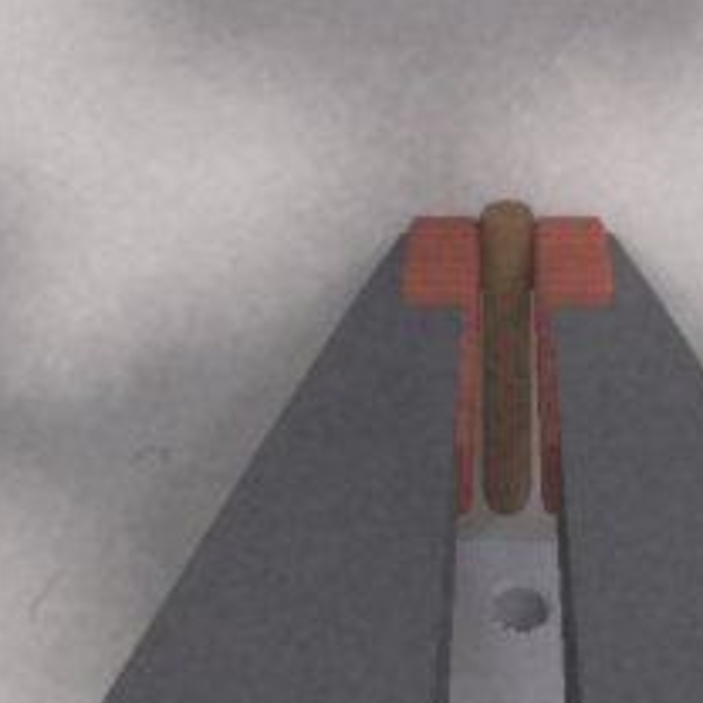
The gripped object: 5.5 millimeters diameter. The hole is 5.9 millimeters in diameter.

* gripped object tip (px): (506, 509)
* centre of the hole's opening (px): (519, 605)
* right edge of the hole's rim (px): (547, 605)
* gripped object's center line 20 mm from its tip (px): (506, 351)
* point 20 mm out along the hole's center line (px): (520, 440)
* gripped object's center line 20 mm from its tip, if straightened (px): (507, 351)
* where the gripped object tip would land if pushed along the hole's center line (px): (506, 542)
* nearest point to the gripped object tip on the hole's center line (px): (519, 570)
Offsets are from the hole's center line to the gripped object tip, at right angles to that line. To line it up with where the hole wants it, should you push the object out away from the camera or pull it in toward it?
Pull in
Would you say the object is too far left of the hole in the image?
Yes
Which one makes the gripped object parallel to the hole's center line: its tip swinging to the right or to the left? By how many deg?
0.2° left
